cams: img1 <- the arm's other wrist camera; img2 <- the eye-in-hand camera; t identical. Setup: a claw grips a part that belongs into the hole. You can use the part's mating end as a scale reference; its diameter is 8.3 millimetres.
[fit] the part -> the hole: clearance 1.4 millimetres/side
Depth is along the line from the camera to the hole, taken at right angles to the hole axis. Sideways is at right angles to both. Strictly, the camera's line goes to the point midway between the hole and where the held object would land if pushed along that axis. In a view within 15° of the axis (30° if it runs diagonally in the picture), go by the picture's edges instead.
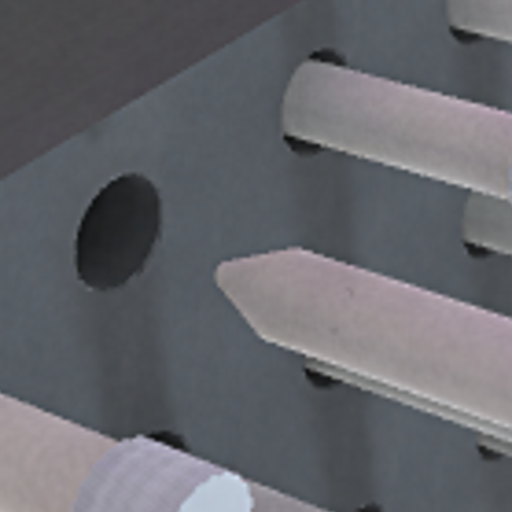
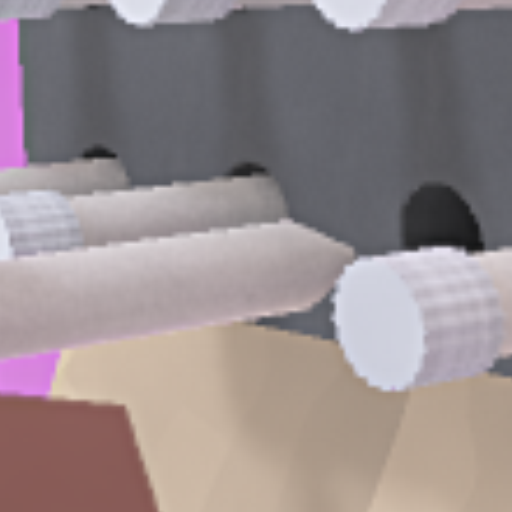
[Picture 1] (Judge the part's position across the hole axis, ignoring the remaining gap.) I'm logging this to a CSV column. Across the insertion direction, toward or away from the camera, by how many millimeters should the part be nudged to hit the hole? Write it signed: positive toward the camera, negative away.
-0.9
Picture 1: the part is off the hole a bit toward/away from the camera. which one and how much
toward, 0.9 mm
